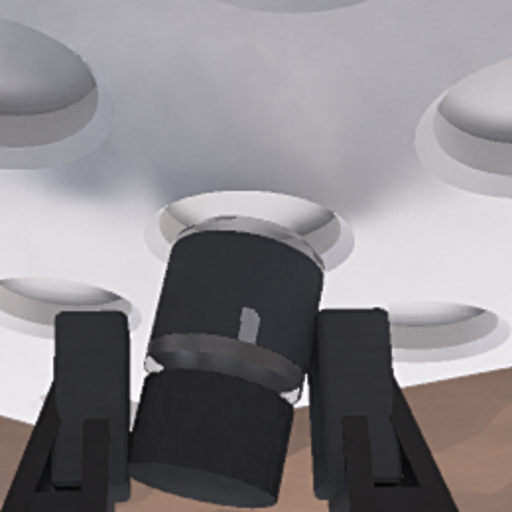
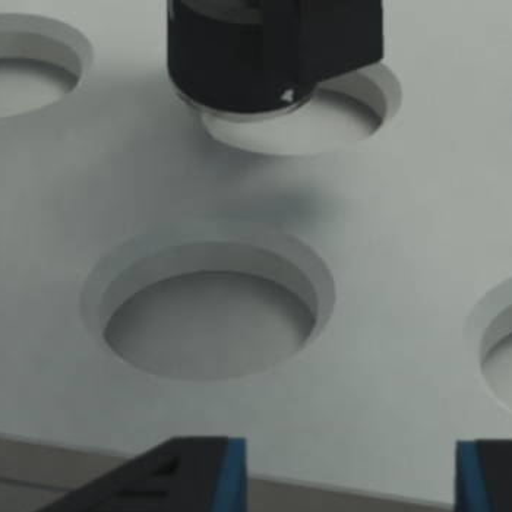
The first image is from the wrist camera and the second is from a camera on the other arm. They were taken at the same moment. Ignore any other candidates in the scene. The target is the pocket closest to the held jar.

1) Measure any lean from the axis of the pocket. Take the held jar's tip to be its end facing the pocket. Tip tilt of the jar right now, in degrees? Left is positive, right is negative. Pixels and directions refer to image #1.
-8°
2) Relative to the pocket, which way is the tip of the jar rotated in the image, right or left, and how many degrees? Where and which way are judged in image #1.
Right, 8 degrees
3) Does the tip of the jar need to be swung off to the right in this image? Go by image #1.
No.
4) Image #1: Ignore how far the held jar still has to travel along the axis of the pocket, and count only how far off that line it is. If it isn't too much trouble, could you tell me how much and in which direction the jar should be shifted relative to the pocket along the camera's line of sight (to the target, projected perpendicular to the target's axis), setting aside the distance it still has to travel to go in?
7.8 mm away from the camera
